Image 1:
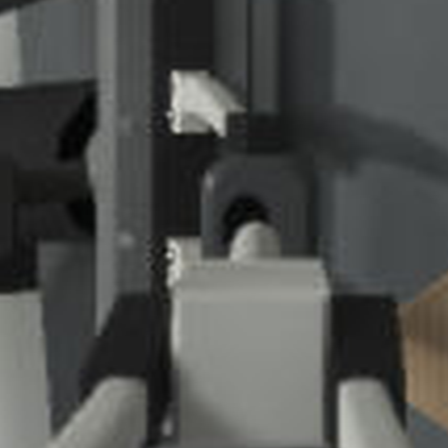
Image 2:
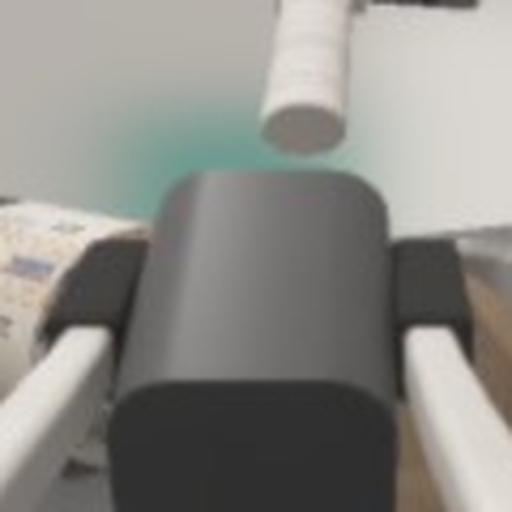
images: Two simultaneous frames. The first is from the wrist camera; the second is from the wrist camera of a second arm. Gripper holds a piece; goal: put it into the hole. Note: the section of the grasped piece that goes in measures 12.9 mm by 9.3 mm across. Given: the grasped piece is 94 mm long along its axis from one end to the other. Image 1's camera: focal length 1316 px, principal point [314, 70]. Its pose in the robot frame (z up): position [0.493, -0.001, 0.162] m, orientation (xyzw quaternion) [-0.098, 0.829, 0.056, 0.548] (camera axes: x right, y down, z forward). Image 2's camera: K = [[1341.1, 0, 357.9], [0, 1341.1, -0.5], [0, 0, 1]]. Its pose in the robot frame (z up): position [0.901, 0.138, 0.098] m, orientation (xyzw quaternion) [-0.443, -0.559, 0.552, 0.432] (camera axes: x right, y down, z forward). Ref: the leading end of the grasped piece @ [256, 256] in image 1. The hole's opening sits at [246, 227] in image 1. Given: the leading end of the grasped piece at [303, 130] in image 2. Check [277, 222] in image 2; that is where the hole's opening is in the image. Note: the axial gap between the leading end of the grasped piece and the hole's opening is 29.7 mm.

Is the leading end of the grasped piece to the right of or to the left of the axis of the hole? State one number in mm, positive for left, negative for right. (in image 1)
-4.0

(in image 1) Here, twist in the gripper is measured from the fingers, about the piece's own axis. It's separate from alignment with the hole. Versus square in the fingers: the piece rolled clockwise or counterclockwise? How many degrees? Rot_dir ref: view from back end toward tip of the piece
0°

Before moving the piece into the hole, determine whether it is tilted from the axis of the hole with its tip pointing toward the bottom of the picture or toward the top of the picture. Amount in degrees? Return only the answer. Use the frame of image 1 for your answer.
Up, 1°

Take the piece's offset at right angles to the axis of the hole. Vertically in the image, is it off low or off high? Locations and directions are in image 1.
Low

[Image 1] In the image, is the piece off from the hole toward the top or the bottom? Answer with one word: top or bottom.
bottom
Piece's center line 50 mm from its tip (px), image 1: [254, 303]
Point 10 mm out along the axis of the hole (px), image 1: [242, 232]
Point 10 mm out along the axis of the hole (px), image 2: [281, 179]
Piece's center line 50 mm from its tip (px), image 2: [317, 3]
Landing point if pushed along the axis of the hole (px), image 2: [294, 248]
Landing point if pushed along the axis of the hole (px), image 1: [265, 238]
